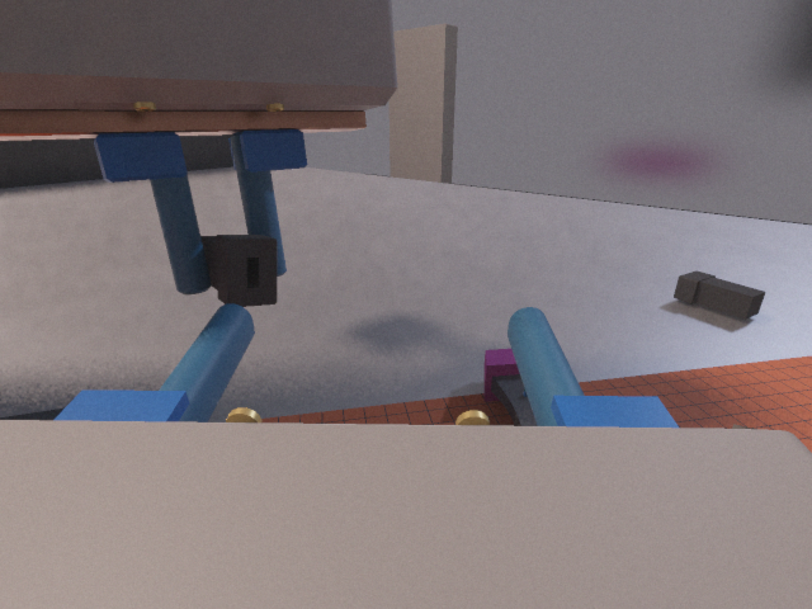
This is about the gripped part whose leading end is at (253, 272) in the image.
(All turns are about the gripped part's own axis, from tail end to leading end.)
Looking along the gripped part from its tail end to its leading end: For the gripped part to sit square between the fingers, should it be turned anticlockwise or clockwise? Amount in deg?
clockwise, 10°
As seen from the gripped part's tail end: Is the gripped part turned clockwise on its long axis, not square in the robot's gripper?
no
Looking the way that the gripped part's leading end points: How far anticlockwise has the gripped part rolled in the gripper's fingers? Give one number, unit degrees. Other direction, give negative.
10
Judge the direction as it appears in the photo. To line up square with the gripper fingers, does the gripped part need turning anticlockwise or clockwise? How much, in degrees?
anticlockwise, 10°
